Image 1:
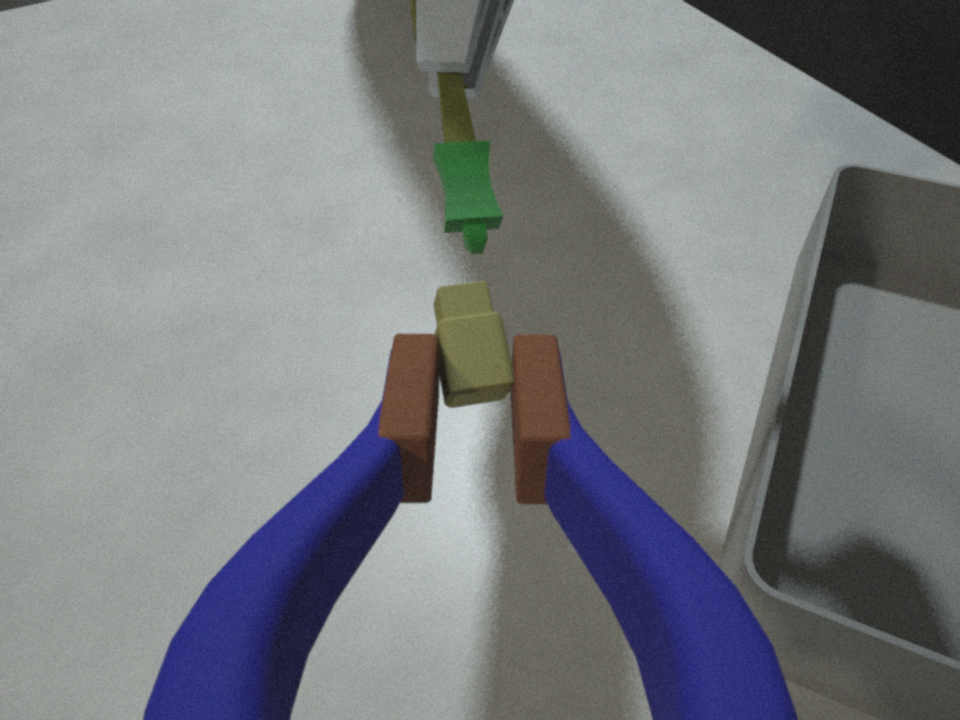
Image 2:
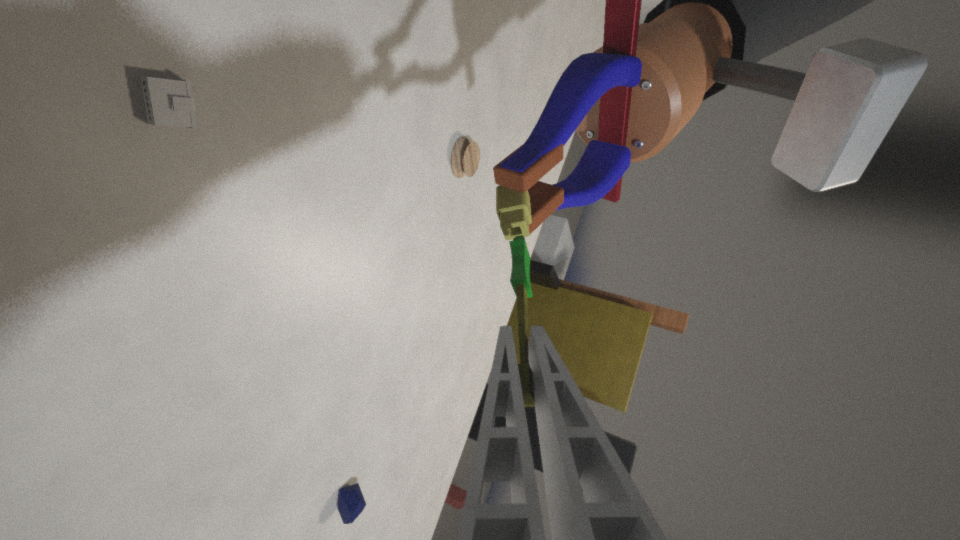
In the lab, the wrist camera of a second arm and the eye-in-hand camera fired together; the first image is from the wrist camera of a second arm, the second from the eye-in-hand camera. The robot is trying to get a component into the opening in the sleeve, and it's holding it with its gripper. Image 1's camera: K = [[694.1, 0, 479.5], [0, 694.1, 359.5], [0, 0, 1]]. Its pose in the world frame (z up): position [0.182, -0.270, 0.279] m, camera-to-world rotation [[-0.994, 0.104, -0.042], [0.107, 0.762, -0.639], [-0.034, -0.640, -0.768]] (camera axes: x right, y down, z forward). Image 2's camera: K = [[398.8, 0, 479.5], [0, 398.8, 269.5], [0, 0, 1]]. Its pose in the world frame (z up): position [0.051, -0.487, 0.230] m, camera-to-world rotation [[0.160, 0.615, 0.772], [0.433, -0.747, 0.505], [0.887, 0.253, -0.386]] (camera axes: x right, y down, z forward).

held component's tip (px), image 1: [477, 251]
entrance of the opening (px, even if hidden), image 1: [459, 292]
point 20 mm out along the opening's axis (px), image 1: [443, 211]
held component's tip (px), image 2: [519, 237]
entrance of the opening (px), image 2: [515, 231]
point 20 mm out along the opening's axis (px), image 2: [516, 269]
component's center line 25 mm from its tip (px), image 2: [521, 287]
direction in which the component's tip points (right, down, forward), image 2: [0.03, -0.81, 0.59]
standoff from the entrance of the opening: 7.9 mm
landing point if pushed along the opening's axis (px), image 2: [518, 222]
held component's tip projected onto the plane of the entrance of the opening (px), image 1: [484, 284]

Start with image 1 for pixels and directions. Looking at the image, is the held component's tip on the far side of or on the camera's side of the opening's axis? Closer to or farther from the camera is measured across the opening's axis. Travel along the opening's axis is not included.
camera's side

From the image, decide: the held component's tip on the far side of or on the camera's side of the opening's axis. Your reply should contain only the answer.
camera's side

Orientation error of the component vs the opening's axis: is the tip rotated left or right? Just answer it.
left

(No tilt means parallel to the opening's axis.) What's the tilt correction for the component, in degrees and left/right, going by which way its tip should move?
2.3° right

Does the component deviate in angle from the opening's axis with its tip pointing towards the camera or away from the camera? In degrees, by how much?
0.9° towards

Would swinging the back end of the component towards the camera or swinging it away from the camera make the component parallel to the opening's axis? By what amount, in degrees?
0.9° towards

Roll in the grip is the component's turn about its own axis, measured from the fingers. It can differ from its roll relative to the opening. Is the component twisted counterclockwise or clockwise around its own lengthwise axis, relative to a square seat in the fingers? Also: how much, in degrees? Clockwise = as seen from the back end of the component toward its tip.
18.9° counterclockwise

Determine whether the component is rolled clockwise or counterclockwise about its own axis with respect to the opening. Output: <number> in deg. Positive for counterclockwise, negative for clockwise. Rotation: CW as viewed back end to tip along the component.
-1.3
